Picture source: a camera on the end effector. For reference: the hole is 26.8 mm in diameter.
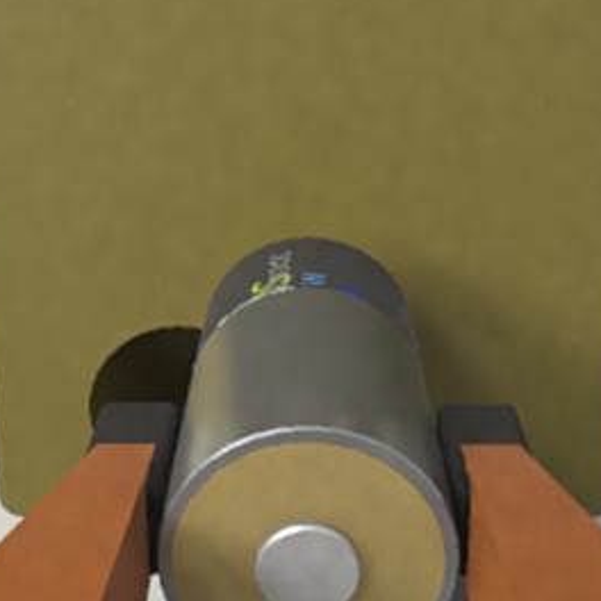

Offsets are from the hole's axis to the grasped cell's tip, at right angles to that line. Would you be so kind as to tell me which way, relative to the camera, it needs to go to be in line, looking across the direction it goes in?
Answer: Away from the camera
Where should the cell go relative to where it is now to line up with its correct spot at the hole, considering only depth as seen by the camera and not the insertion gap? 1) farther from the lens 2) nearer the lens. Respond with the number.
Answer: 1
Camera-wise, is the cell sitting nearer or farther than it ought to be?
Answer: nearer
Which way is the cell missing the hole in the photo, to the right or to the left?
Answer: It's missing it to the right.
